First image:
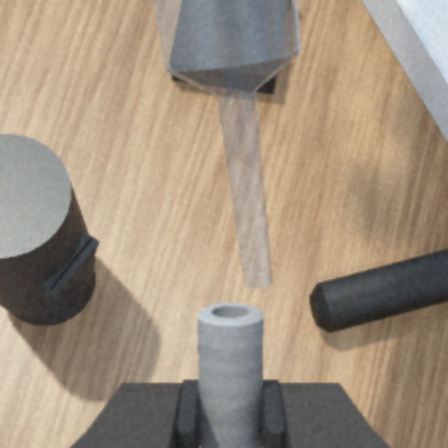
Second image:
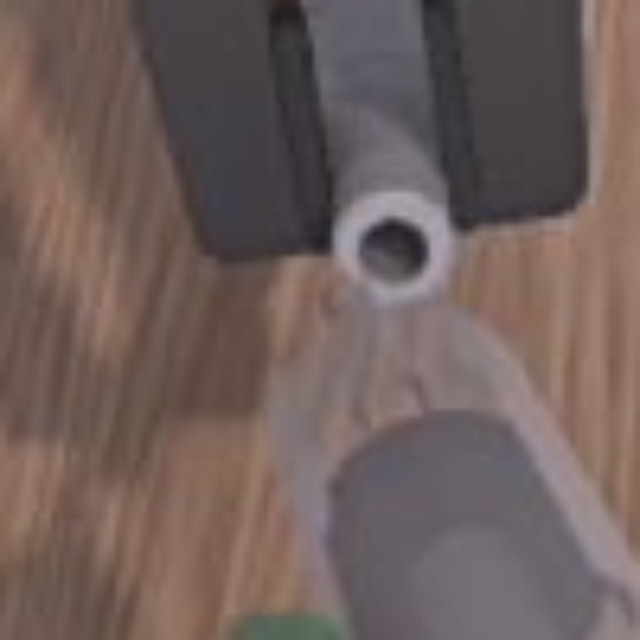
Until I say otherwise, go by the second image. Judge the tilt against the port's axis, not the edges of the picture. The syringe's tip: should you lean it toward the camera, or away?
toward

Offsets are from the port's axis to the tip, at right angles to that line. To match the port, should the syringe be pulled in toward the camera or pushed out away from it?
Pulled in

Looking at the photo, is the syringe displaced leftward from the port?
Yes

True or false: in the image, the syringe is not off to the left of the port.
False

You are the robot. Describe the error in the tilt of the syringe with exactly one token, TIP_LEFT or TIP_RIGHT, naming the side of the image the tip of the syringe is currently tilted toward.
TIP_LEFT
